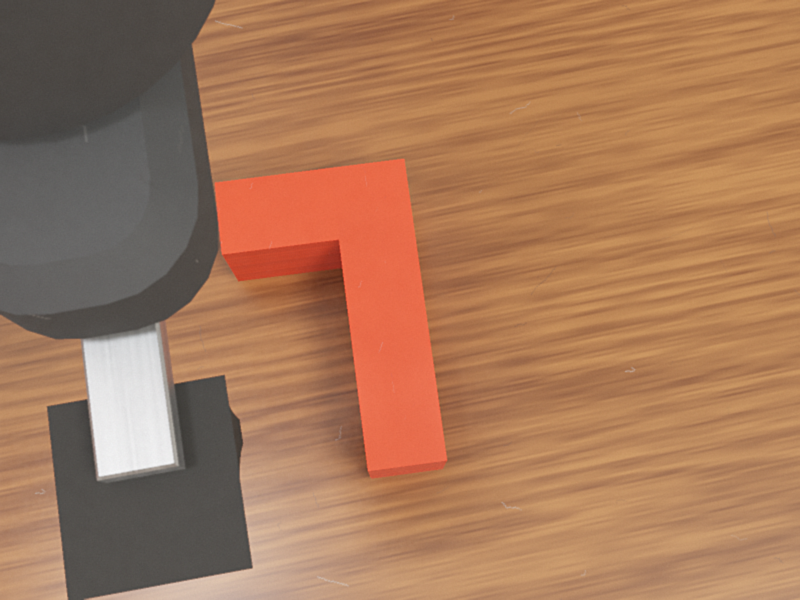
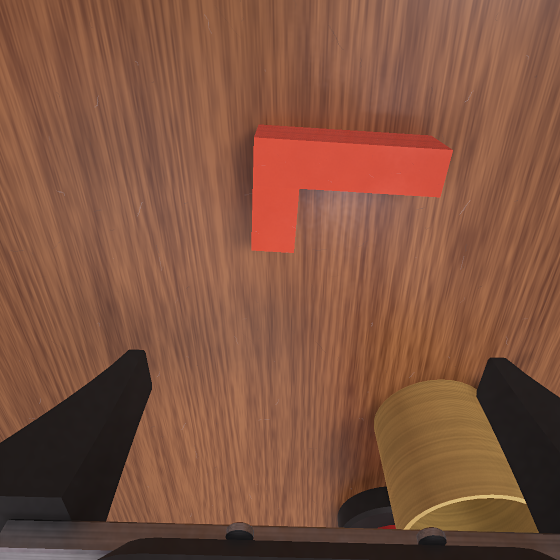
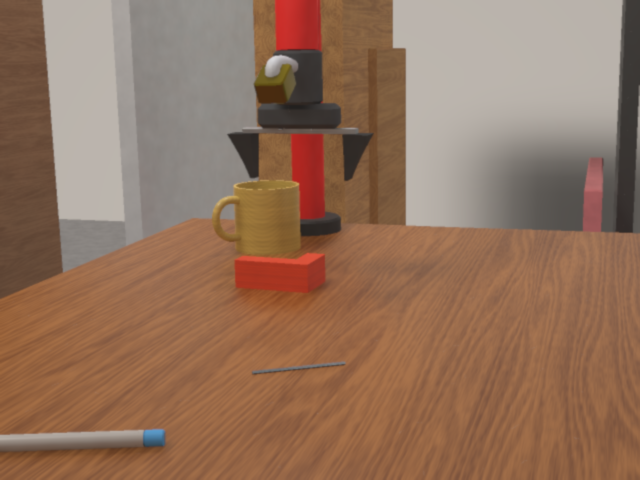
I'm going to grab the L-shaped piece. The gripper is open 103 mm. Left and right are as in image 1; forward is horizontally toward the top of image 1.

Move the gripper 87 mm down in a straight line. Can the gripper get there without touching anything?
Yes.
